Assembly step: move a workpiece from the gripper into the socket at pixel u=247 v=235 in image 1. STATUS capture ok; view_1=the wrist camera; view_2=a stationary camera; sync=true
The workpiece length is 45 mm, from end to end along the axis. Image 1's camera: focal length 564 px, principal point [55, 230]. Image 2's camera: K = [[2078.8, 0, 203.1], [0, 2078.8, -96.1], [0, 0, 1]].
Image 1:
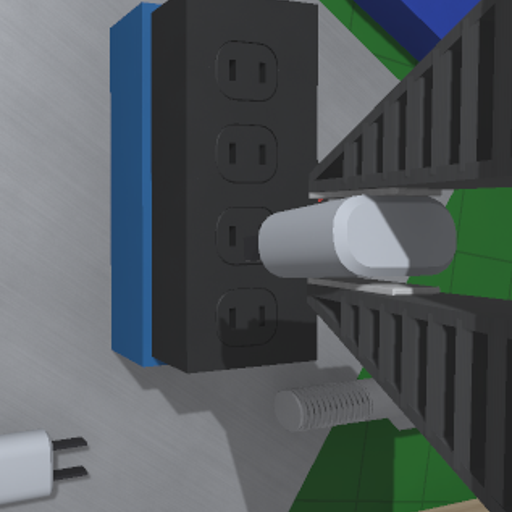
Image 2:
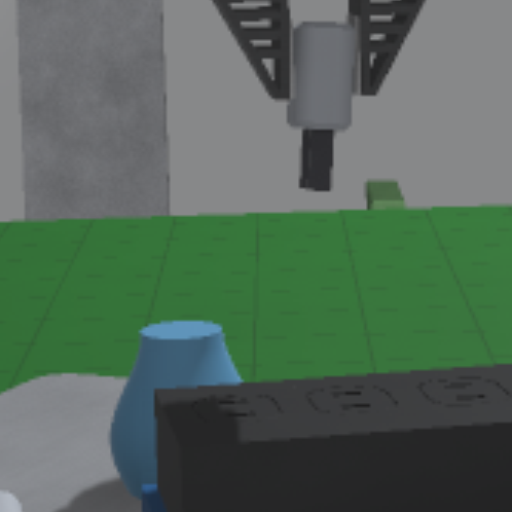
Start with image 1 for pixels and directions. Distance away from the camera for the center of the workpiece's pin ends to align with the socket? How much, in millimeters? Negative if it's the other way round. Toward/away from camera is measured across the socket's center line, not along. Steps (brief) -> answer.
Image 1: tip at [267, 249], socket at [247, 235]
Image 2: tip at [315, 189], socket at [351, 399]
Let g be the gap along the axis, d the offset away from image 1's camera, and s the offset downward in image 1
s ≈ 3.7 mm
In image 1 it looks 5.2 mm out along the axis: 0.6 g + 0.8 d - 0.01 s = 5.2
In image 2 it looks 55.7 mm out along the axis: 0.97 g - 0.25 d - 0.03 s = 55.7
Solving: g = 49.6 mm, d = -30.7 mm
Answer: 30.7
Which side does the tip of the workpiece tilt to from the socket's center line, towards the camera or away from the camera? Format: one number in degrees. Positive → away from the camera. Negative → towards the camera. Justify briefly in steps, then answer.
If it were straight, the workpiece would be seen about 38° from end-on
It's seen about 32° from end-on
Its tail end leans 38 - 32 = 6° towards the camera, so its tip points away from the camera
Answer: 6
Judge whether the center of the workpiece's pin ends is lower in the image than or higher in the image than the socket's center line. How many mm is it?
lower, 3.7 mm
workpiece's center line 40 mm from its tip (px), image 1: [382, 236]
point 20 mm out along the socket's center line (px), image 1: [285, 237]
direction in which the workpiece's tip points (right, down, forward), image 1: [-0.19, 0.09, 0.98]
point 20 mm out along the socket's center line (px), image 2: [348, 322]
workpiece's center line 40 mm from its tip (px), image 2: [322, 42]
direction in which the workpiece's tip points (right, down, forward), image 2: [-0.06, 0.99, -0.11]
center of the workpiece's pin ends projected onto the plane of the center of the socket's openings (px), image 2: [321, 372]
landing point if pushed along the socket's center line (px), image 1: [173, 242]
